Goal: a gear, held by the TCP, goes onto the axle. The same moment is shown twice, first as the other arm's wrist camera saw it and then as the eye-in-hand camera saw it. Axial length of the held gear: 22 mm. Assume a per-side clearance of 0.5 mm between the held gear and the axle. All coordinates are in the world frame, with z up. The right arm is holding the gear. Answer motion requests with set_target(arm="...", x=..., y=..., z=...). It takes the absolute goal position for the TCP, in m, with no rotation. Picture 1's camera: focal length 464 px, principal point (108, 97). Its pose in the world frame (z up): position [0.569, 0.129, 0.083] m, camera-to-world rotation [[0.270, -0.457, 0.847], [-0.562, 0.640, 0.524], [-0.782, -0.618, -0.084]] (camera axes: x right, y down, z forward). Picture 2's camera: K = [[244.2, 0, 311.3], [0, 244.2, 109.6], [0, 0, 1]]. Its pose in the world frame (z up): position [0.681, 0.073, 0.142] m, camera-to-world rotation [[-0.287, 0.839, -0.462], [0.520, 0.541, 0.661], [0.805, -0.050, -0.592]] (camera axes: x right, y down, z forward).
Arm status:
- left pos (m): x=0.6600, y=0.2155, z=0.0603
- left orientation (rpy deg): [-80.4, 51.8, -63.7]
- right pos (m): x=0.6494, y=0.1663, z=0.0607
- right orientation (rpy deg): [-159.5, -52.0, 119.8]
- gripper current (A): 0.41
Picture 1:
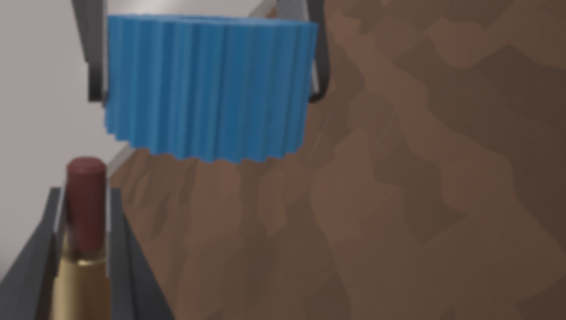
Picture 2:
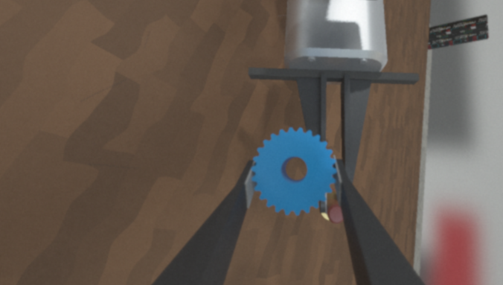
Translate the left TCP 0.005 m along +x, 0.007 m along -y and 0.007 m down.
set_target(arm="left", x=0.6650, y=0.2085, z=0.0533)
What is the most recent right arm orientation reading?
[-159.5, -52.0, 119.8]
